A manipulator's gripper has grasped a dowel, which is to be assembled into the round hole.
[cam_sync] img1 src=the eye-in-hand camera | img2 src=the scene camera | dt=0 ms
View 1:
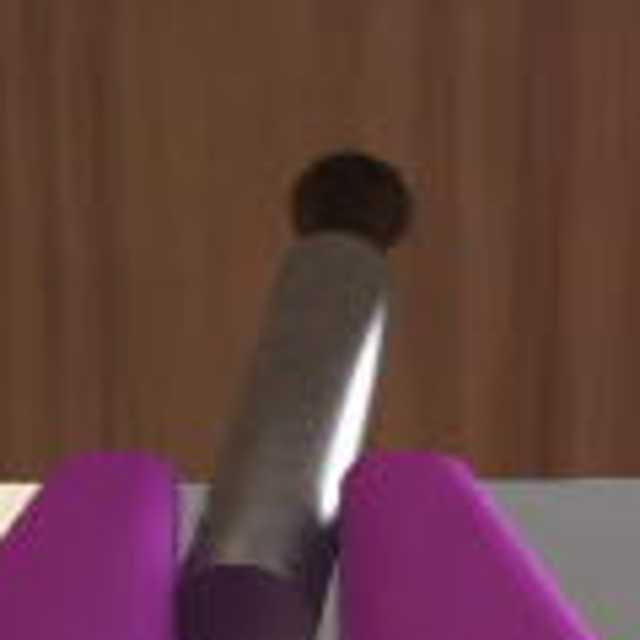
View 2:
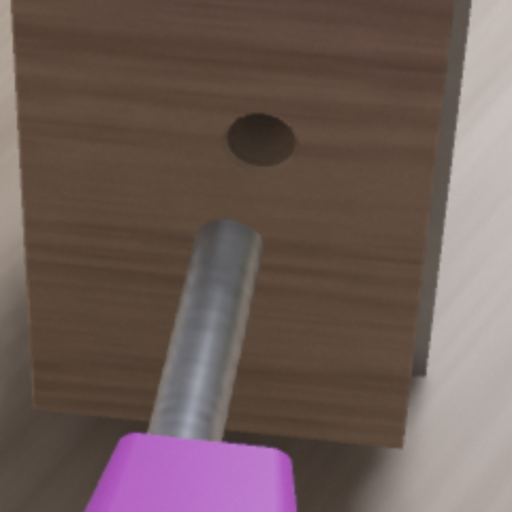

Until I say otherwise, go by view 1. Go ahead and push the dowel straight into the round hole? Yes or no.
No. Swing the dowel's back end 7° right and 4° away from the camera, pivoting on its leading end. Move the dowel 1.0 mm right and 1.5 mm away from the camera. Then slide it straight in.
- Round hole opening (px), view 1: (350, 212)
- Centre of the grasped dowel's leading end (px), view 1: (335, 290)
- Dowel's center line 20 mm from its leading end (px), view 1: (292, 446)
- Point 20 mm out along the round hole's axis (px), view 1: (358, 372)
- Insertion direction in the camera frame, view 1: [0.00, -0.39, 0.92]
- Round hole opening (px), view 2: (260, 143)
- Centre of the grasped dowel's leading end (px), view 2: (229, 242)
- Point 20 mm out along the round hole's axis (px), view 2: (237, 285)
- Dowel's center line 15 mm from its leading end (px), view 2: (200, 368)
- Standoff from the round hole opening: 13.3 mm
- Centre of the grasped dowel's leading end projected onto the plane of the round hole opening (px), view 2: (245, 150)
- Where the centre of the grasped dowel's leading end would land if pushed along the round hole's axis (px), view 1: (331, 188)
